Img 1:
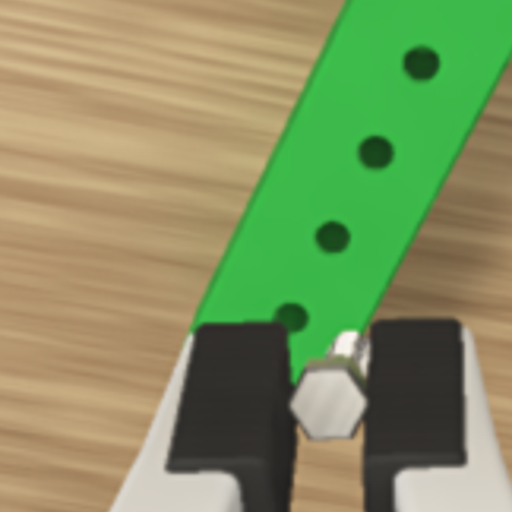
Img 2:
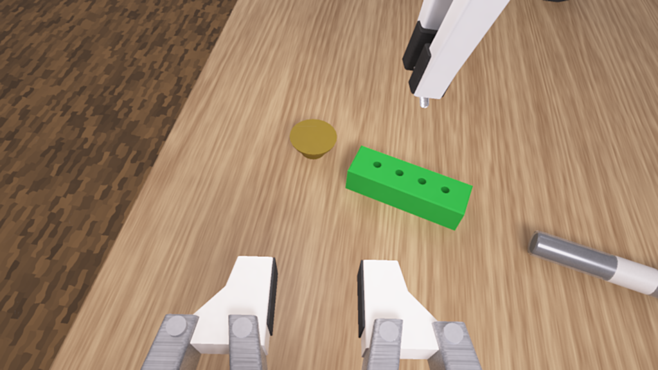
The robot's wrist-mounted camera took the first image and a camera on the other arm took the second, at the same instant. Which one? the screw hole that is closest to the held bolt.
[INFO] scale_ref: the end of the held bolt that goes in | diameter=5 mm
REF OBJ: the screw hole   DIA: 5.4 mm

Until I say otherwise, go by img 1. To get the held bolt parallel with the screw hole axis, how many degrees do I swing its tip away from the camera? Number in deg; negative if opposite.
-15.1
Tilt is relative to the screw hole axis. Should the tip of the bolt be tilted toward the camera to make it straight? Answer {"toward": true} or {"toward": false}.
{"toward": true}
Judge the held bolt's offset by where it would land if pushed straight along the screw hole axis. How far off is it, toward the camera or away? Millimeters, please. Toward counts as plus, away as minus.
-2.3 mm
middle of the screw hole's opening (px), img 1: [376, 153]
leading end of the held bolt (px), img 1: [351, 351]
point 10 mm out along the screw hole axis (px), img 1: [373, 177]
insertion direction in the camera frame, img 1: [0.00, -0.43, 0.90]
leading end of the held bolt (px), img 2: [424, 104]
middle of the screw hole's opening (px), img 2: [399, 172]
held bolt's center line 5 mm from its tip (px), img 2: [424, 98]
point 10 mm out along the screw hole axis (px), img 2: [402, 163]
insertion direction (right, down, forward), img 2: [-0.04, 0.58, 0.81]
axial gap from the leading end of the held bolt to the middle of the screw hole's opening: 61.6 mm
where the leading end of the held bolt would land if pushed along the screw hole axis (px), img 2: [403, 172]
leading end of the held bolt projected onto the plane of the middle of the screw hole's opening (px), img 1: [375, 168]
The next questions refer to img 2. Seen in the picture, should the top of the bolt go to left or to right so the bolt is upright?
right
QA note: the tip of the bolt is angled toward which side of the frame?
Right
